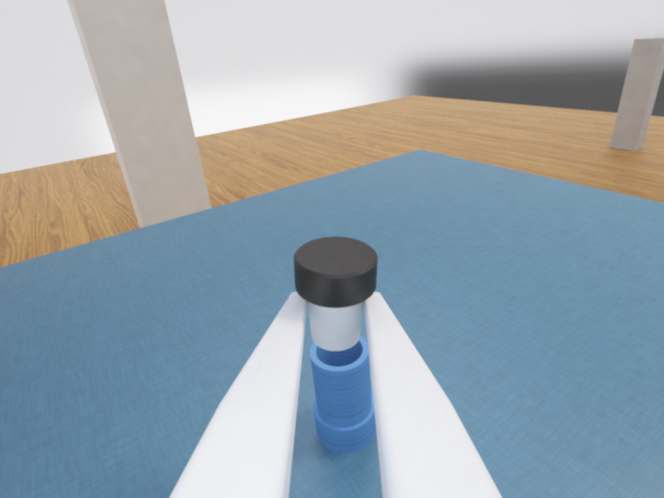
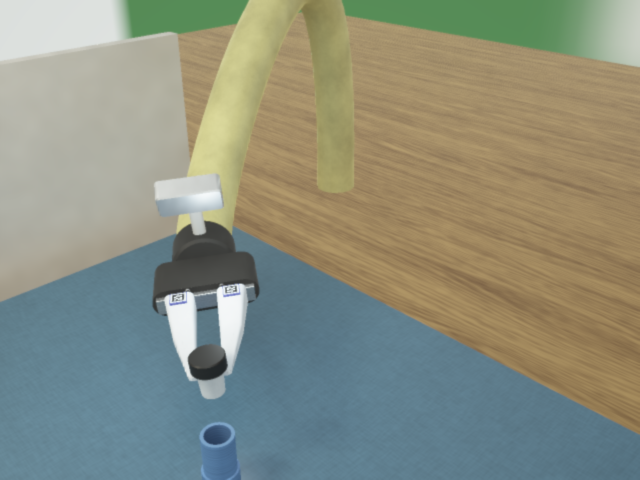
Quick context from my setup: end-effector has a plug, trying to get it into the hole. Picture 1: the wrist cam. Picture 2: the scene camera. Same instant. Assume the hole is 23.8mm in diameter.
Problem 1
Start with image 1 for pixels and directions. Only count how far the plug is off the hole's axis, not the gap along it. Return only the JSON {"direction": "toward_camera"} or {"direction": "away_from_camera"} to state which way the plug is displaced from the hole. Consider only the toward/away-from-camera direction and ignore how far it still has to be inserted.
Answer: {"direction": "toward_camera"}
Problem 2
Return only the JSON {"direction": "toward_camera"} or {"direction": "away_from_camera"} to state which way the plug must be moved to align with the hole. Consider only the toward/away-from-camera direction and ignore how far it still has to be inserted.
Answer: {"direction": "away_from_camera"}
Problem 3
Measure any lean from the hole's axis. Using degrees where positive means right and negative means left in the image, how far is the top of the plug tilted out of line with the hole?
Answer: 4.2°
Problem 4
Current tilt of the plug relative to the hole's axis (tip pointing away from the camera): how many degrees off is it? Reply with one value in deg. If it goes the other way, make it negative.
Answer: 0.4
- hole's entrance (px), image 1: [339, 349]
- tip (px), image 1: [335, 334]
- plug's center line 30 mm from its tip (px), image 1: [335, 274]
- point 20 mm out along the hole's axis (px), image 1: [336, 317]
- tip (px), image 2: [213, 391]
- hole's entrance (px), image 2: [217, 434]
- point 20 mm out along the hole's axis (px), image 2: [215, 416]
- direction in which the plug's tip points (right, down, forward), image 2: [0.08, 0.87, 0.48]
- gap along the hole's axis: 28.6 mm
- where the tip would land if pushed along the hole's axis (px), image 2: [215, 416]
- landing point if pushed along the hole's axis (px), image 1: [340, 383]
